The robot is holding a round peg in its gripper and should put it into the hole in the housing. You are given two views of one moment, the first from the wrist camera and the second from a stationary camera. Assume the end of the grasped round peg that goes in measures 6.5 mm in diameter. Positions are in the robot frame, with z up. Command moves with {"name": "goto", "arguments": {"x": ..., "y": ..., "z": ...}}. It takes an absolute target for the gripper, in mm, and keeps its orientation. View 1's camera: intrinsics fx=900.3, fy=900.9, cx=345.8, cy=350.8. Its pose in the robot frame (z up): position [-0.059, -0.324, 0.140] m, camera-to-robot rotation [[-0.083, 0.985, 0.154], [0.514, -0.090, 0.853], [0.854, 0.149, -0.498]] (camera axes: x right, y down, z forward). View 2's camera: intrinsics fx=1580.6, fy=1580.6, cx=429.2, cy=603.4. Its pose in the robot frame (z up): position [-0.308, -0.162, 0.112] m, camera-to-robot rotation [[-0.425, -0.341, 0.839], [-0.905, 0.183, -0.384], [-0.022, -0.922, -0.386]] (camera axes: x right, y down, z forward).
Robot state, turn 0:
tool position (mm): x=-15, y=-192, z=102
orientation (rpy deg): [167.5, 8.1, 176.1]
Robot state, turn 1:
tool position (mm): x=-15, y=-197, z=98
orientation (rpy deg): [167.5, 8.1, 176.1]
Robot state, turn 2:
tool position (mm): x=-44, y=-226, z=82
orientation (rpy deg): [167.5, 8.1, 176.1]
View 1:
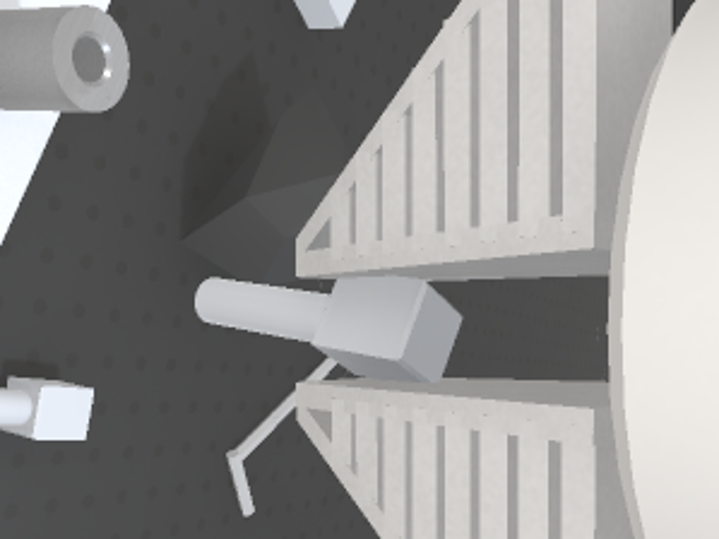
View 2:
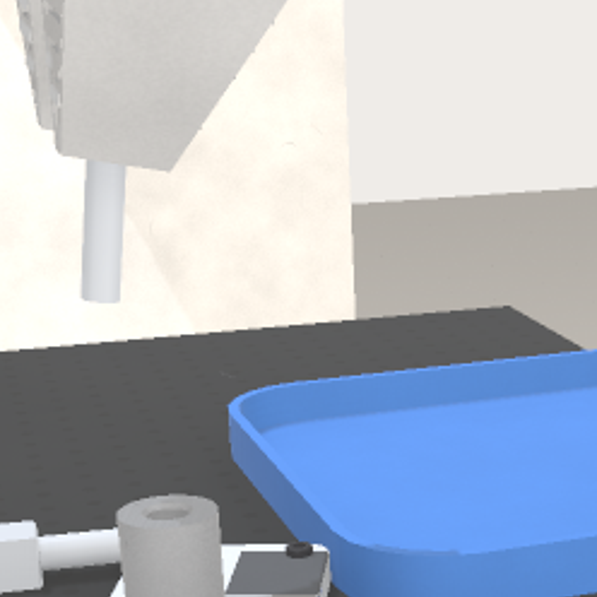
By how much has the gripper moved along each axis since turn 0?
x=-29, y=-34, z=-20
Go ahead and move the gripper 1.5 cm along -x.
{"name": "goto", "arguments": {"x": -59, "y": -226, "z": 82}}
